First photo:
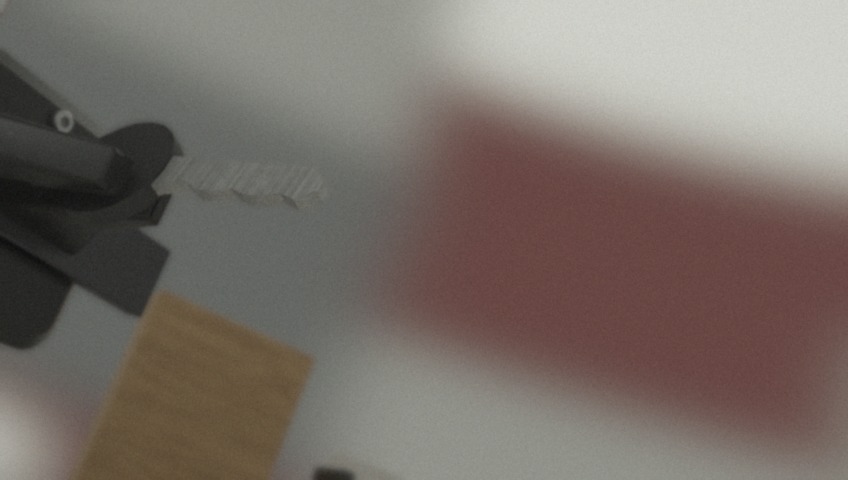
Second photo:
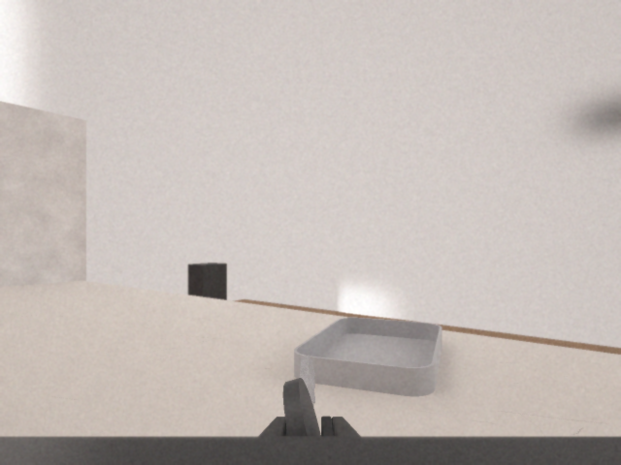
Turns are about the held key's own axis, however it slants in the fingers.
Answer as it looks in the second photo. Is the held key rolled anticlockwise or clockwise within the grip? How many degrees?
17° anticlockwise
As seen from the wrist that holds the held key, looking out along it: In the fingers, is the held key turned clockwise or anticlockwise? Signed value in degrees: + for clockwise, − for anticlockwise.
-17
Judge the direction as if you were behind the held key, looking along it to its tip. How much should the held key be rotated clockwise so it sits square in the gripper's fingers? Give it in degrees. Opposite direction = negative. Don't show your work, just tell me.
17
